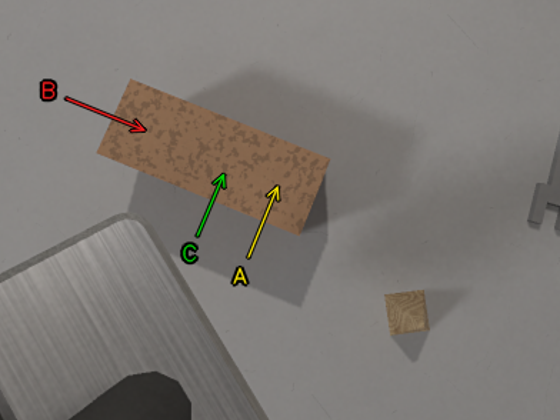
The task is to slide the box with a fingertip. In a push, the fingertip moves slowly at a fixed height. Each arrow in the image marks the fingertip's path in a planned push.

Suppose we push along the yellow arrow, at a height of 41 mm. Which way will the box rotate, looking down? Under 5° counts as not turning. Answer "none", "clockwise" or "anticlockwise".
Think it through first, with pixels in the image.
The push goes from (248, 257) to (277, 187).
In the image, it goes mostly up.
The center of mass is at (223, 163).
The push's line passes right of the center of mass.
Pushing up, right of the center of mass, turns it counterclockwise.
Answer: anticlockwise
